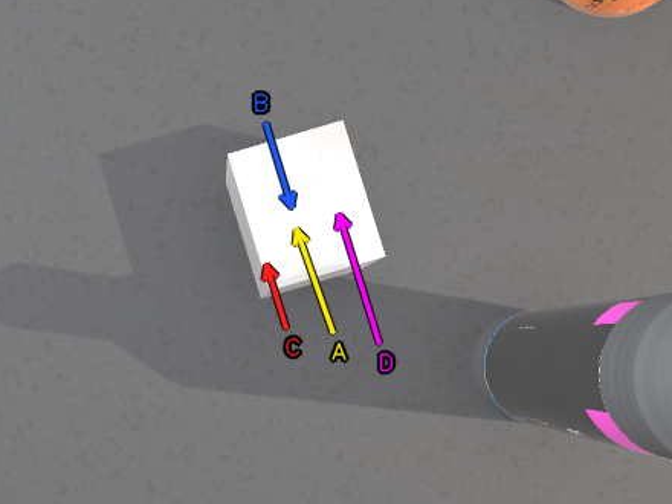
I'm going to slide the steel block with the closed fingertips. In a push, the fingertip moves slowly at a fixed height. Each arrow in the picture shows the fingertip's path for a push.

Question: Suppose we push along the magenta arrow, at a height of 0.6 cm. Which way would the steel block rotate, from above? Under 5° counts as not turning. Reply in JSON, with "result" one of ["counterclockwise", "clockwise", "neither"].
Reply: {"result": "counterclockwise"}
